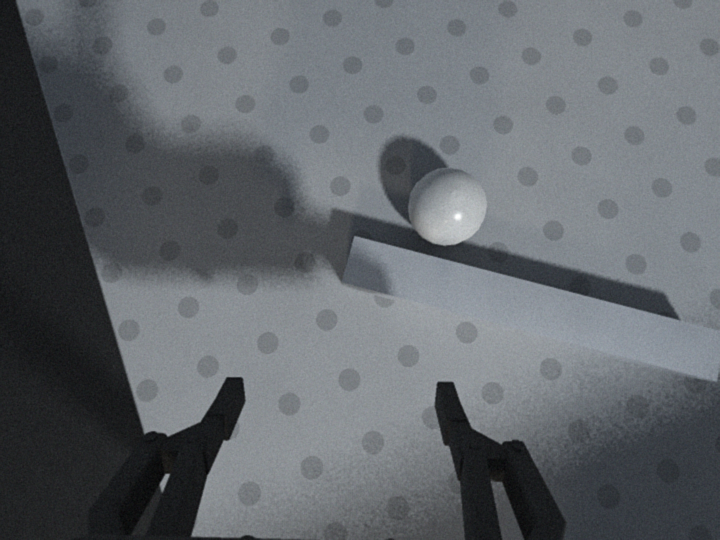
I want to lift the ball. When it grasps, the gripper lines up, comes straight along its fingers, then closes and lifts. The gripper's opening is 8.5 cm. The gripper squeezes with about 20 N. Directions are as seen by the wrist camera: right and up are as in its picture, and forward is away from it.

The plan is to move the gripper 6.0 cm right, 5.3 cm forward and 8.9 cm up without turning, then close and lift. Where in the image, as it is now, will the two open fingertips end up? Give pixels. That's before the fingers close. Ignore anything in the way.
(374, 209) and (520, 212)

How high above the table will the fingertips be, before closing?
2.6 cm

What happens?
It's held firmly, and lifts cleanly.
